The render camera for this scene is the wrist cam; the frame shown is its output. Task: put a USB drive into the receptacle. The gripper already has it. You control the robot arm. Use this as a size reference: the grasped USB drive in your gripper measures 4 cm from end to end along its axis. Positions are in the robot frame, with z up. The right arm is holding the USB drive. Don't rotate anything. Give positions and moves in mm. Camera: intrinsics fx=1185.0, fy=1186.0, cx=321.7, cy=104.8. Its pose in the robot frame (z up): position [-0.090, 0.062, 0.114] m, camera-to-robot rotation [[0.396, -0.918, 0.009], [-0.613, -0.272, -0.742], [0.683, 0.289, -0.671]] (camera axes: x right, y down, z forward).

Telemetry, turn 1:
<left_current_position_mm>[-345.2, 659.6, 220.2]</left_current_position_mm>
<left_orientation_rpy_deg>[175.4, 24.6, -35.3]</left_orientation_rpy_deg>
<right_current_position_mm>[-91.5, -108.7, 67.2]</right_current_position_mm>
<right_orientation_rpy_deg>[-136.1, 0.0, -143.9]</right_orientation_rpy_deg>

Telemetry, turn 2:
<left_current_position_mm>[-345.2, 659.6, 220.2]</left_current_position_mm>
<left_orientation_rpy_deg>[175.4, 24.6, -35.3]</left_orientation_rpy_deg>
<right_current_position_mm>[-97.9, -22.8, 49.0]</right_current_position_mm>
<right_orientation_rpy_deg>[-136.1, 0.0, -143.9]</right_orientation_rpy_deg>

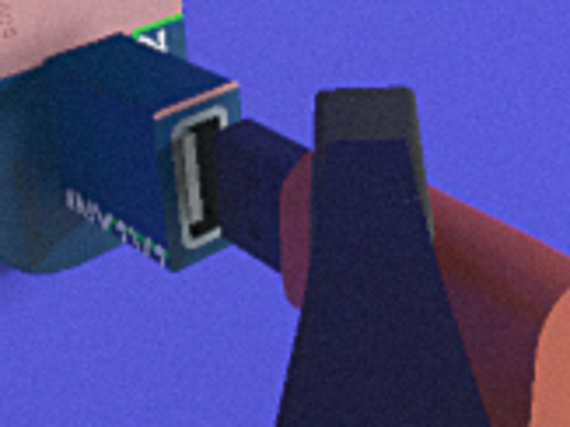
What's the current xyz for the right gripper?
[-97.9, -22.8, 49.0]
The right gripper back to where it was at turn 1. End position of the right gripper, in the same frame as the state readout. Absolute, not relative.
[-91.5, -108.7, 67.2]
